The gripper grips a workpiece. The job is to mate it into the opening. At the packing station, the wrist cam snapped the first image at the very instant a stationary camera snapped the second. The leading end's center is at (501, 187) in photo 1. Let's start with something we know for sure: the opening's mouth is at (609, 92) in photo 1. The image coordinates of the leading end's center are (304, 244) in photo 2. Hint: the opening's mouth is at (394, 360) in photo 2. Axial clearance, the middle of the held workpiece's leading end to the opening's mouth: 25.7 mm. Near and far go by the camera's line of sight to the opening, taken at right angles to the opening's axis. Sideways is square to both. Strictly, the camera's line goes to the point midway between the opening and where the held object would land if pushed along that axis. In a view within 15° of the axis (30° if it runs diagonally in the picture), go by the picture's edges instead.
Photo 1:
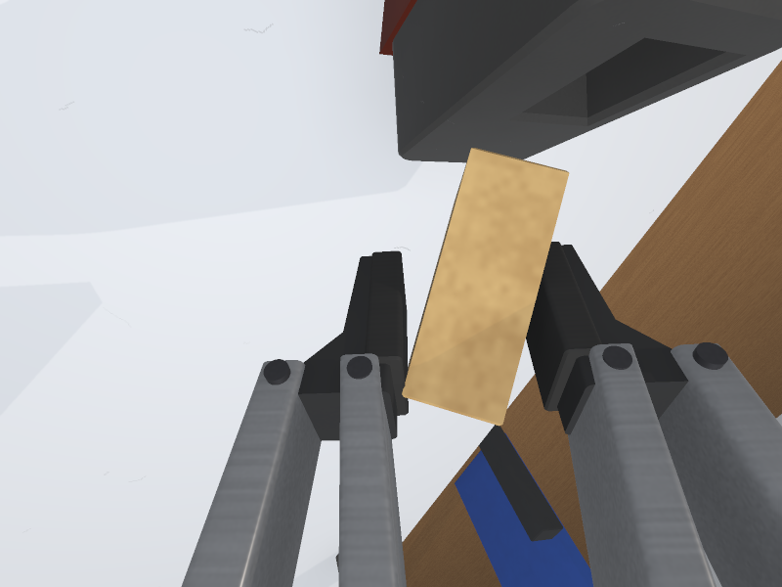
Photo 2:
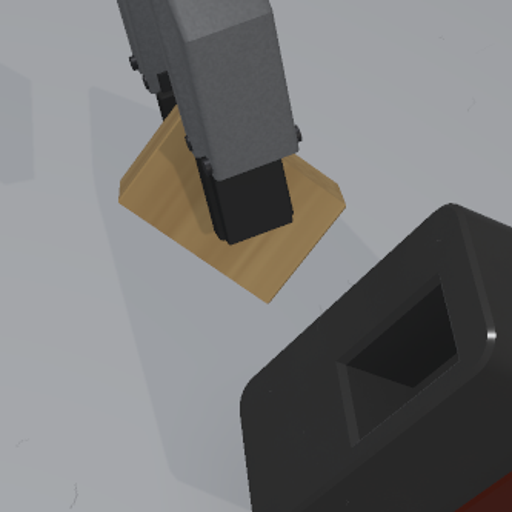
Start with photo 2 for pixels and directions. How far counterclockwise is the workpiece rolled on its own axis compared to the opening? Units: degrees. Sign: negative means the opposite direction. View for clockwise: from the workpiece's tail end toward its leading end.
23.0
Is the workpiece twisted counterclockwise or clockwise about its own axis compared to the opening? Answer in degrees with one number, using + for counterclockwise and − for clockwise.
23.0
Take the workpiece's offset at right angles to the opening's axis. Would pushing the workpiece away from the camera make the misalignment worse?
Yes
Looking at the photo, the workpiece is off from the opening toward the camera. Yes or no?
No
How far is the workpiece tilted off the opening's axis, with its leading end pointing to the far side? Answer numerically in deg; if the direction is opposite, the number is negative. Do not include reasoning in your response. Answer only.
-15.2
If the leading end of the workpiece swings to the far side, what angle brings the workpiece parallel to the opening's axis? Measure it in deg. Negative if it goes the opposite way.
15.2
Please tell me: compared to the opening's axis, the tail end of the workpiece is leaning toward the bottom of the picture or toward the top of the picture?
Up
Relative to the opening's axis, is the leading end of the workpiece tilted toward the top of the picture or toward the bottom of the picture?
Down
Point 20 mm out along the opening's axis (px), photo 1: (611, 167)
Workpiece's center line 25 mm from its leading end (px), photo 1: (475, 283)
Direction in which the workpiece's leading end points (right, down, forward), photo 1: [0.28, -0.96, 0.06]
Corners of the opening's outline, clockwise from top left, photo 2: (340, 363), (435, 281), (453, 358), (354, 438)
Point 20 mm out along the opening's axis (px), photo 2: (338, 341)
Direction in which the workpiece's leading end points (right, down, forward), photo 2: [0.82, 0.54, 0.19]
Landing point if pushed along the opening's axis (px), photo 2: (372, 270)
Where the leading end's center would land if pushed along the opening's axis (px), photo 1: (497, 82)
